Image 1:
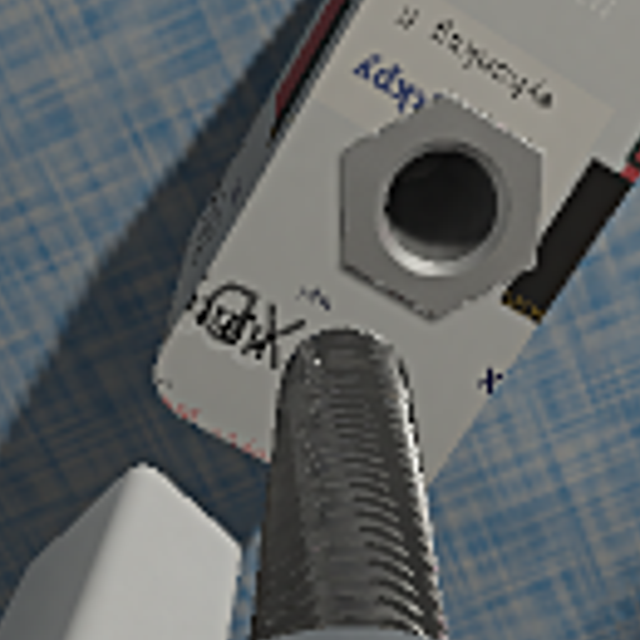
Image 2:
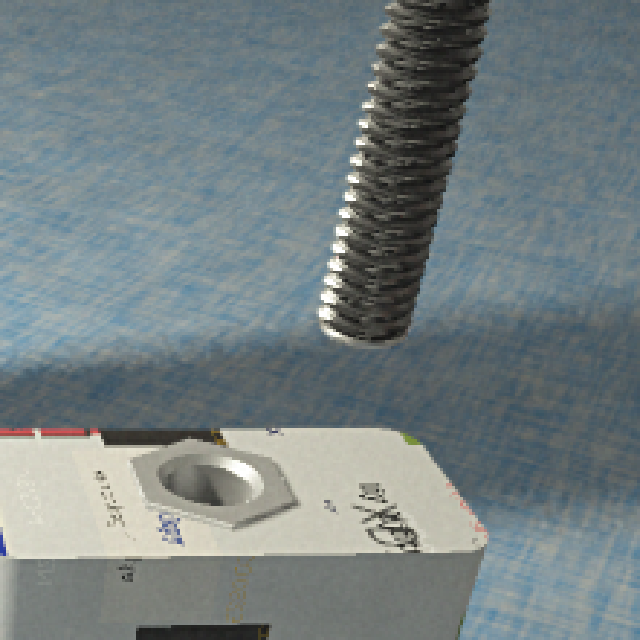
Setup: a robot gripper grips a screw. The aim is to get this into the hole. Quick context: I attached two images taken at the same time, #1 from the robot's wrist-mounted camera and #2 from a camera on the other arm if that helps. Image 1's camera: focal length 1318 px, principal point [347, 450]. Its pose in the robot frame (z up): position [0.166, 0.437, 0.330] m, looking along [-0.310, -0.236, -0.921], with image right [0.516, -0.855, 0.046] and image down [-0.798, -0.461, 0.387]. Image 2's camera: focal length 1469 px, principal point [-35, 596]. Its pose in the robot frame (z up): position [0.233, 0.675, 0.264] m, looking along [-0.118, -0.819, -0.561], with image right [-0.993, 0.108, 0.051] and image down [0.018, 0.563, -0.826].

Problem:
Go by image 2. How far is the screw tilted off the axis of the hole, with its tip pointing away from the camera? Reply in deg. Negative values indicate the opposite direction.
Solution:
2

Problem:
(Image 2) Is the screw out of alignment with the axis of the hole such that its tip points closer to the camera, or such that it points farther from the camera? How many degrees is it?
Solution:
farther, 2°

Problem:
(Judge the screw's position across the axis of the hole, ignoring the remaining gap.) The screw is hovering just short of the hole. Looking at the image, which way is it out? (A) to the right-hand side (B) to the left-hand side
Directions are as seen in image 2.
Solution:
A

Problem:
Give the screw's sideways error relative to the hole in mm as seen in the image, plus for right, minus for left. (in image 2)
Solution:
+26.4 mm
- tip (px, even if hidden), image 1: [344, 385]
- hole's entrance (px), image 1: [442, 209]
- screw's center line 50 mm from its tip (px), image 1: [346, 520]
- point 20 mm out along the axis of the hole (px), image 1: [456, 236]
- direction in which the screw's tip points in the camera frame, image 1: [-0.01, -0.37, 0.93]
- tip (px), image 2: [361, 329]
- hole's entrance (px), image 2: [210, 479]
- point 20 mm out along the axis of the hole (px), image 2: [223, 401]
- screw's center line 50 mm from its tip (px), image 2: [418, 94]
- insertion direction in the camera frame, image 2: [-0.05, 0.83, 0.56]
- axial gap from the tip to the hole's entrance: 40.4 mm
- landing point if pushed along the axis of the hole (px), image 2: [325, 493]
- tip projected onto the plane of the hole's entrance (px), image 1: [334, 309]

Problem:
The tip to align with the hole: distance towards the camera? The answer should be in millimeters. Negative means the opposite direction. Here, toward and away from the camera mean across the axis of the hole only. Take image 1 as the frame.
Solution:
11.9

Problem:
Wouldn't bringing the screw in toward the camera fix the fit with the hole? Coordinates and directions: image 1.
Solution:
Yes
